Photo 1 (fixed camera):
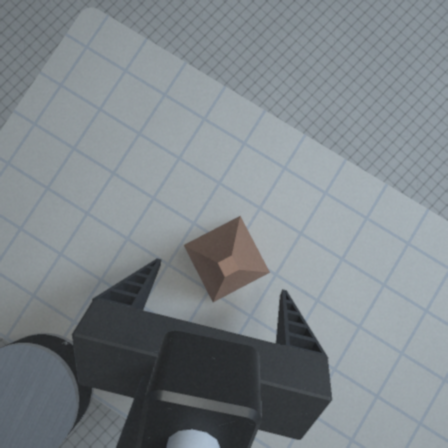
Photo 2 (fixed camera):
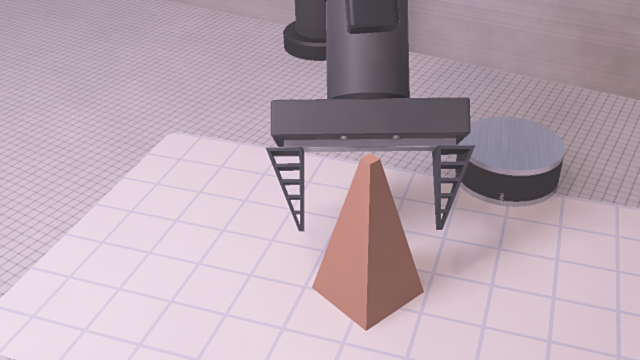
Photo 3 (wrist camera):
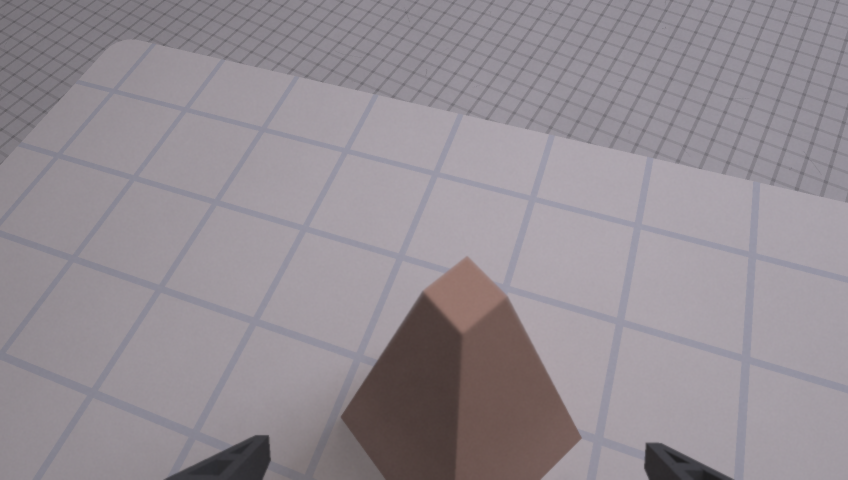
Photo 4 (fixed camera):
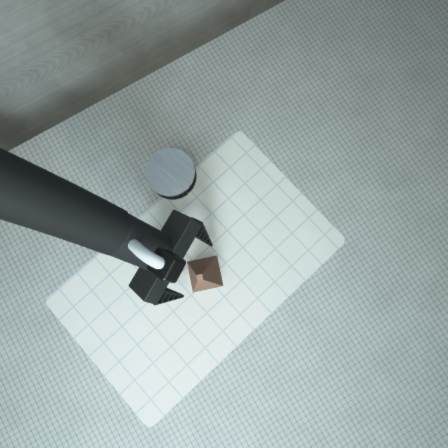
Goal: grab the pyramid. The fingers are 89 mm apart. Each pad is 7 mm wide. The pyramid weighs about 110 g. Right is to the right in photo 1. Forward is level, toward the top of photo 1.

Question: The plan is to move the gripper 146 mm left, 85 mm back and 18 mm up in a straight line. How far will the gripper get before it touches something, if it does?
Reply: All the way
